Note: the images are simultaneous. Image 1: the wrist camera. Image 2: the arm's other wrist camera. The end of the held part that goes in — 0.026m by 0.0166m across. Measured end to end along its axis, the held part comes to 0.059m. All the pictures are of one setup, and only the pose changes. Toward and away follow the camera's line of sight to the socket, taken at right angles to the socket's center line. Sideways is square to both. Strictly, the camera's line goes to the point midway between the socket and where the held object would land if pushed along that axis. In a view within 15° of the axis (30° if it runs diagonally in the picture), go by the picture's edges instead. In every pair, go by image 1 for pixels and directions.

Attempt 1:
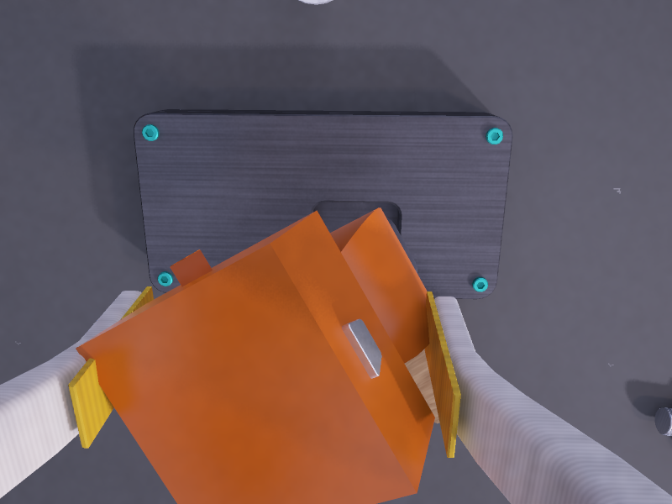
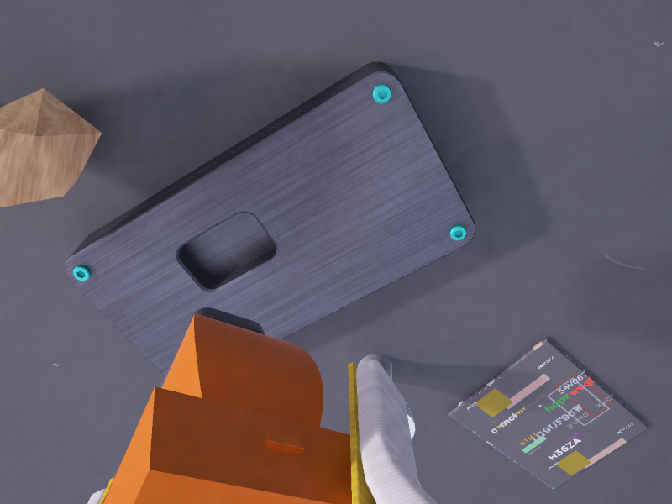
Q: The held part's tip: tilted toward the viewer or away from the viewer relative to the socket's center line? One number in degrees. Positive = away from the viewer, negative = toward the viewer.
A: 0
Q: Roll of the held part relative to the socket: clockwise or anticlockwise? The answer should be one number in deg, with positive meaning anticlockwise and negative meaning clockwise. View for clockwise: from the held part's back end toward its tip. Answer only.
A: 32
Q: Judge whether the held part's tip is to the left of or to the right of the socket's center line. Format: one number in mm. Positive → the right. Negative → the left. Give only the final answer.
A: 0.3
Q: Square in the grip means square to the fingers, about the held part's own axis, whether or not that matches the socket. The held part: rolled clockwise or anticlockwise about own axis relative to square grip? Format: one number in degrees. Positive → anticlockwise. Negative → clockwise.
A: 31
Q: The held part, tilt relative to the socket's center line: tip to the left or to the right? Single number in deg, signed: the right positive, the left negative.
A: 16
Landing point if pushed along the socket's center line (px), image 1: (356, 215)
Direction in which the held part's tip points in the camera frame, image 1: [0.30, -0.30, 0.91]
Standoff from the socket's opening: 43.3 mm

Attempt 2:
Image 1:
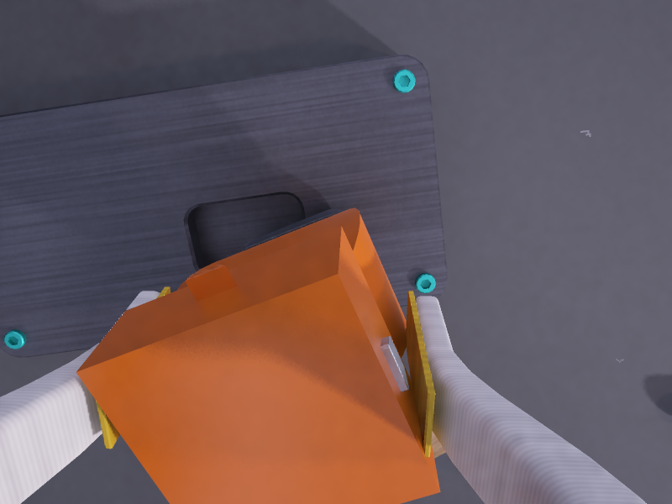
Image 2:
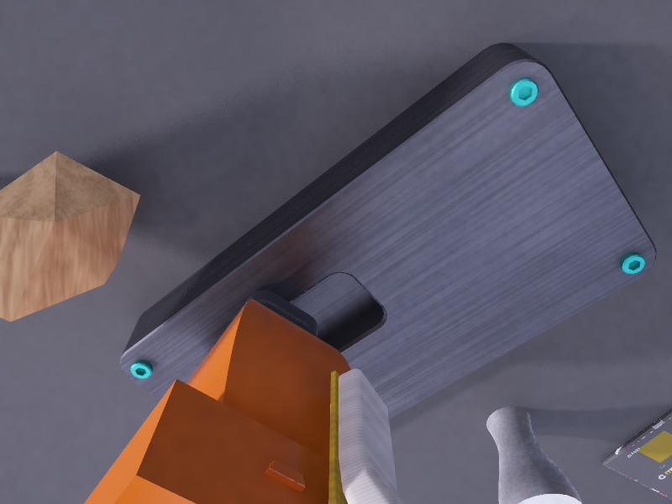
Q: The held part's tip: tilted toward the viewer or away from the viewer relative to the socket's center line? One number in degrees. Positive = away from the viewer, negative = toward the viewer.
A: -6
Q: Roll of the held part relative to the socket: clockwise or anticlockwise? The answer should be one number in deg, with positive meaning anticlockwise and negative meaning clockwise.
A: 15
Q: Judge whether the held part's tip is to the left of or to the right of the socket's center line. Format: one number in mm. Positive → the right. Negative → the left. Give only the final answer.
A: 13.7
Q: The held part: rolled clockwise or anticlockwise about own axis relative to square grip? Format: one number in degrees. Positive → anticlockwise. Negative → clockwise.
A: 23
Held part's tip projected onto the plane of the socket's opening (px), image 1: (305, 252)
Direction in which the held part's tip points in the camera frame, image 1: [0.03, -0.38, 0.93]
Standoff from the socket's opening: 1.5 mm

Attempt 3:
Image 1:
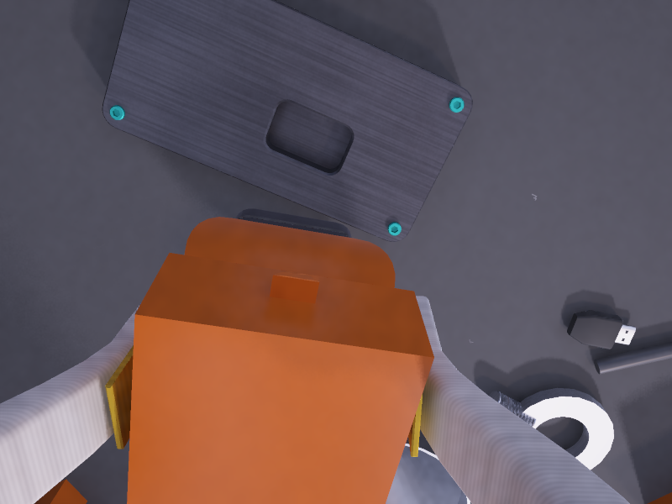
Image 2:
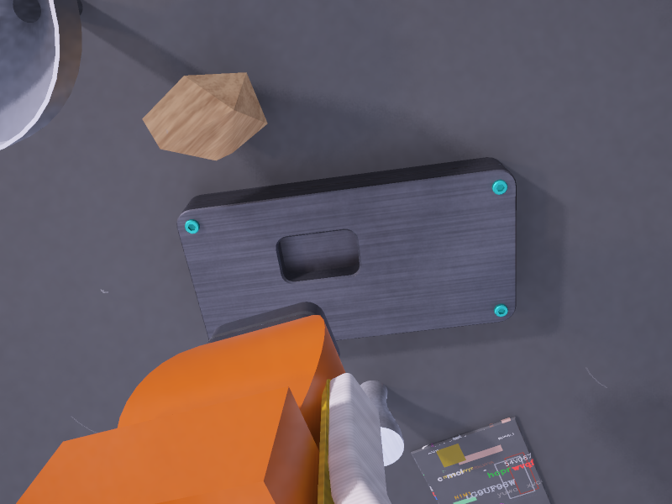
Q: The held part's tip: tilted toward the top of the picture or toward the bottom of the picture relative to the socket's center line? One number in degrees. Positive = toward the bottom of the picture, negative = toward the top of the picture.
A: -4
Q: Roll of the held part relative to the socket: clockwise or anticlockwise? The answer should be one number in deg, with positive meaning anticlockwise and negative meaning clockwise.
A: 12
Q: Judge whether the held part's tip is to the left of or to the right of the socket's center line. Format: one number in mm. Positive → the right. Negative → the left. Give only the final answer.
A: 0.7
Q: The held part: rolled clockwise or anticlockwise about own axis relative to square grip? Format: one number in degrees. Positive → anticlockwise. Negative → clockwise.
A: -11
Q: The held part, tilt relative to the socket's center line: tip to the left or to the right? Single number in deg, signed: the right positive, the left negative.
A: -3
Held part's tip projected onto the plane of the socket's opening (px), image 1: (311, 176)
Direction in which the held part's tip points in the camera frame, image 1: [-0.03, -0.44, 0.90]
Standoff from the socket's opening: 64.0 mm

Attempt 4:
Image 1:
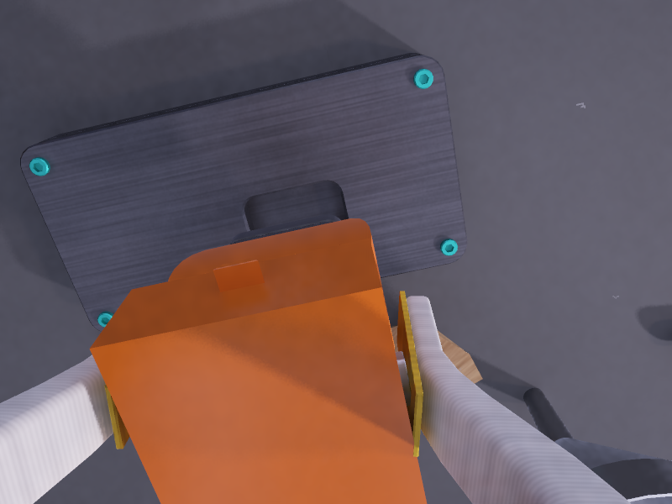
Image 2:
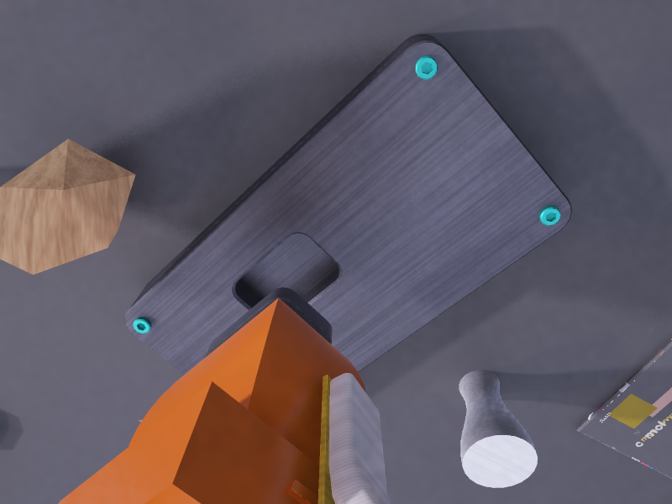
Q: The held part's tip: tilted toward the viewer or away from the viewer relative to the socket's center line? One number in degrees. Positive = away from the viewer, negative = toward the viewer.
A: 0
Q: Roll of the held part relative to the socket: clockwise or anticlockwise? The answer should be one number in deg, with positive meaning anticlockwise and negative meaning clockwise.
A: 0
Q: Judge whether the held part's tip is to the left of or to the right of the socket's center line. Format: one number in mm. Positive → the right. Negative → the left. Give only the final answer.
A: 0.1
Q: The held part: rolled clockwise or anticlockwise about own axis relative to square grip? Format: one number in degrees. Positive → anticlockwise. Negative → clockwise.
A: 13
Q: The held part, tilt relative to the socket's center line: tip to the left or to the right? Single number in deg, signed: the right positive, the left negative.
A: 0
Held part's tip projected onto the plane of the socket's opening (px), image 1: (296, 220)
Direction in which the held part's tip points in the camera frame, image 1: [-0.03, -0.38, 0.93]
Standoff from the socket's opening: 24.1 mm

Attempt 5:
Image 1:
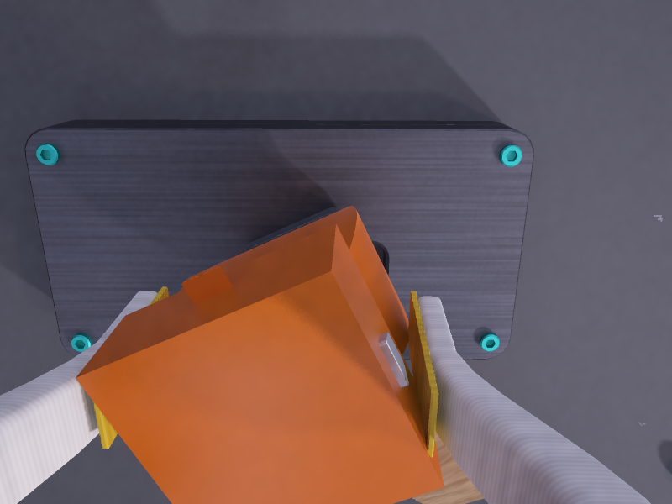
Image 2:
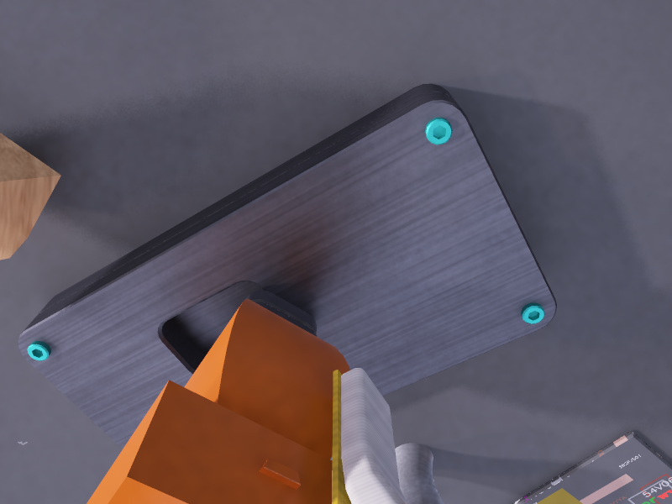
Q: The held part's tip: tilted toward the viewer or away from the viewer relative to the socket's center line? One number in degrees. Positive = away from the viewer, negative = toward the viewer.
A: -2
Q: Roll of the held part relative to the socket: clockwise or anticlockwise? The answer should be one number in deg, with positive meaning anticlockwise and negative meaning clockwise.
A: 26
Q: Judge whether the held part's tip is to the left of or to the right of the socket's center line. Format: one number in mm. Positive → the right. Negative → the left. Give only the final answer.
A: -5.8
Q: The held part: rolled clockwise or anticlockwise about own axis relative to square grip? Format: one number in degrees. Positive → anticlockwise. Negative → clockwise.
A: 26
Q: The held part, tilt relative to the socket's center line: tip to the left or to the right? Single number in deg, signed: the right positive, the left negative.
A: 2
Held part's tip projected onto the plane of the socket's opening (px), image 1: (305, 253)
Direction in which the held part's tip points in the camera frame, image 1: [0.03, -0.38, 0.93]
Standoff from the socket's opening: 0.9 mm
